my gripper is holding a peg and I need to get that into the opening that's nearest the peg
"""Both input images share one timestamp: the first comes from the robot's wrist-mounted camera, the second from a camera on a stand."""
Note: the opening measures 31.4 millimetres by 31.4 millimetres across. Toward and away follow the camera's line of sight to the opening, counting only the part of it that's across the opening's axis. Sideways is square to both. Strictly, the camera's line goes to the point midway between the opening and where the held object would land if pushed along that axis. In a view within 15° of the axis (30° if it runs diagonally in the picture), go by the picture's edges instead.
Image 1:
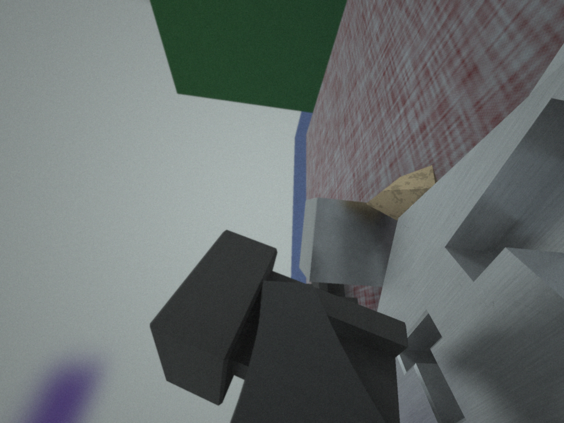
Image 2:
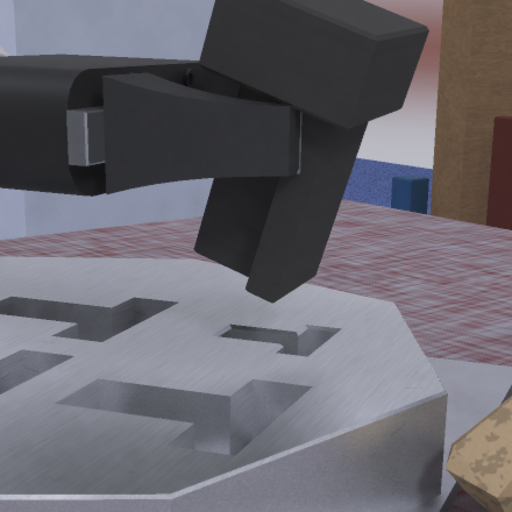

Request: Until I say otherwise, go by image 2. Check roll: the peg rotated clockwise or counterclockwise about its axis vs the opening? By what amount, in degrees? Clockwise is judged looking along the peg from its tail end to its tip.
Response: Clockwise, 3 degrees

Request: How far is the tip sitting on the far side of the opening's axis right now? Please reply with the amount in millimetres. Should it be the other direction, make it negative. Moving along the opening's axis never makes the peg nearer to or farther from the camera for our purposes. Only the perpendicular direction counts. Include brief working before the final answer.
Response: Image 2: tip at [248, 269], opening at [272, 335]
Image 1: tip at [389, 383], opening at [427, 371]
Let g be the gap along the axis, d the offset away from image 2's camera, and s the offset to the right in image 2
s ≈ -7.3 mm
In image 2 it looks 19.2 mm out along the axis: 0.96 g + 0.26 d = 19.2
In image 1 it looks 3.9 mm across the axis (down is positive): 0.68 d - 0.73 s = 3.9
Solving: g = 20.6 mm, d = -2.1 mm
Answer: -2.1

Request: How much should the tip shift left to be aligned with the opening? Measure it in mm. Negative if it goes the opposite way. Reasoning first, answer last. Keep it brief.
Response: Tip at [248, 269], opening at [272, 335]
Gap along the axis ≈ 20.5 mm
Pushed straight in, it lands at [247, 337]
Its miss has a component of 24.6 px left
Scale that way ≈ 3.37 px/mm
Offset = 24.6 / 3.37 = 7.3 mm
Answer: -7.3

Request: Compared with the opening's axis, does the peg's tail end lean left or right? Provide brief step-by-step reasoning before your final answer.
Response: Tip at [248, 269]
50 mm back along its center line: [299, 103]
If it were straight, that would be at [250, 90]
The difference has a component of 49.4 px right
At about 3.67 px/mm, that's 49.4 / 3.67 = 13.5 mm
Its tail end leans asin(13.5 / 50) = 16° that way, so its tip points left
Answer: Right

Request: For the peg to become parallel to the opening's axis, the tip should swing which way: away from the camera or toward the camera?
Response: Toward
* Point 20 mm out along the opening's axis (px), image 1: [380, 370]
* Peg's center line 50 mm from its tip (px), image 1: [259, 328]
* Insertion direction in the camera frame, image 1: [0.99, 0.10, 0.10]
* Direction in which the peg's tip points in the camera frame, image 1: [0.94, 0.33, -0.12]
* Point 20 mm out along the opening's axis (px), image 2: [273, 269]
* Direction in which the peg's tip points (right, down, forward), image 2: [-0.30, 0.83, 0.47]
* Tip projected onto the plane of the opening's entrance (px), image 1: [442, 385]

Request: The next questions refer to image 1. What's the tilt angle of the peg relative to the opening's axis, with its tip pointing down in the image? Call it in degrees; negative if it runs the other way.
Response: 19

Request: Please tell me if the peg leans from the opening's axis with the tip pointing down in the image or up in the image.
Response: Down

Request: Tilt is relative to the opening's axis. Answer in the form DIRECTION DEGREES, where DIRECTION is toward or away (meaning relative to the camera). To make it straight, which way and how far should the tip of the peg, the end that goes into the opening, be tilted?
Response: away 3

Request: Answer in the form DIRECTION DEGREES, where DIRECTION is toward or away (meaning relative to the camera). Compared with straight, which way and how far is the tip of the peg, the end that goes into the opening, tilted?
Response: toward 3
